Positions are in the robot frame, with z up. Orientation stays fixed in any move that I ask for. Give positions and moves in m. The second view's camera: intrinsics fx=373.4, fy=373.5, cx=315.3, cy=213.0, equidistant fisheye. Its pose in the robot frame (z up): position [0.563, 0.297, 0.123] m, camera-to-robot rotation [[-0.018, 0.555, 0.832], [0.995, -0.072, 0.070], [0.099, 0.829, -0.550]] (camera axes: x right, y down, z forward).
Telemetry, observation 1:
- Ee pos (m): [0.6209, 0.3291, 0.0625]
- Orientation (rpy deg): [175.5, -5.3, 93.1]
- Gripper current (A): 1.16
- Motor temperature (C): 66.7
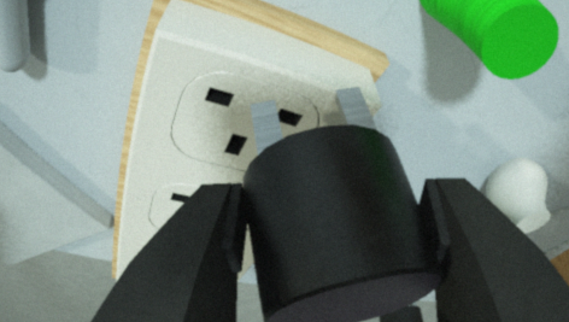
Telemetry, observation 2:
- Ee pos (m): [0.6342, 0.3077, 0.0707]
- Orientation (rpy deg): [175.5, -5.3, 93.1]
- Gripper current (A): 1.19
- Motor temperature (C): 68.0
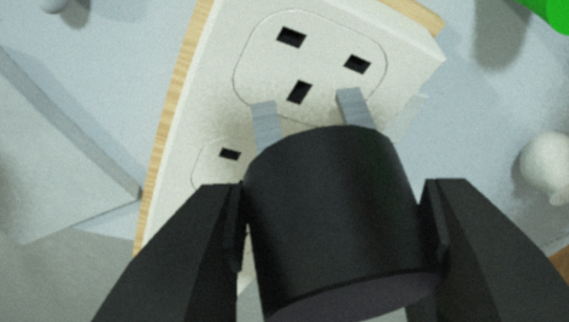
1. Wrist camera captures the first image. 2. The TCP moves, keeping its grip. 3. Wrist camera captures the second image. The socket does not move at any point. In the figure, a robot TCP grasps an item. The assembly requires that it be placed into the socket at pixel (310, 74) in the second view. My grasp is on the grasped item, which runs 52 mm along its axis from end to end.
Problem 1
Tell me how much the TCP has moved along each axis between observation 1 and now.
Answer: [0.0133, -0.0214, 0.0082]
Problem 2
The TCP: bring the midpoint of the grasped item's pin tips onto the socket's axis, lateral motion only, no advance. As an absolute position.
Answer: [0.6298, 0.3102, 0.0707]
